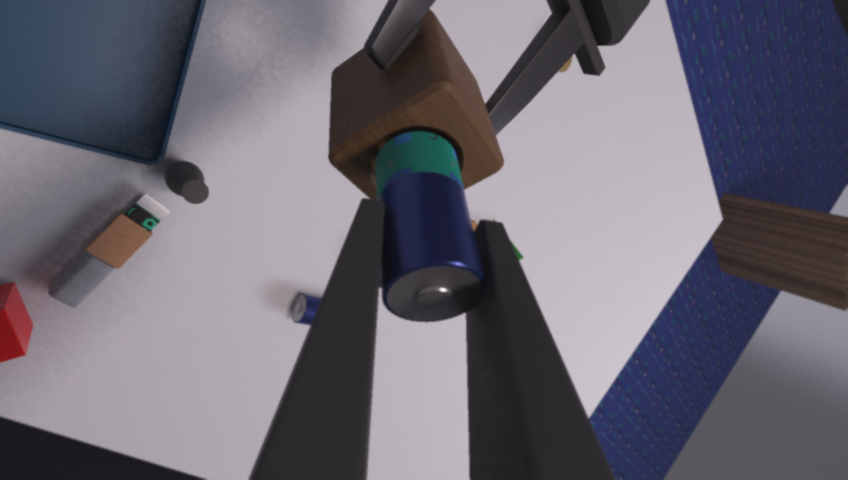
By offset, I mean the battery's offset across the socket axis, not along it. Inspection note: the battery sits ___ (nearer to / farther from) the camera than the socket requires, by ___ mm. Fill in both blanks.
Nearer to, 3 mm
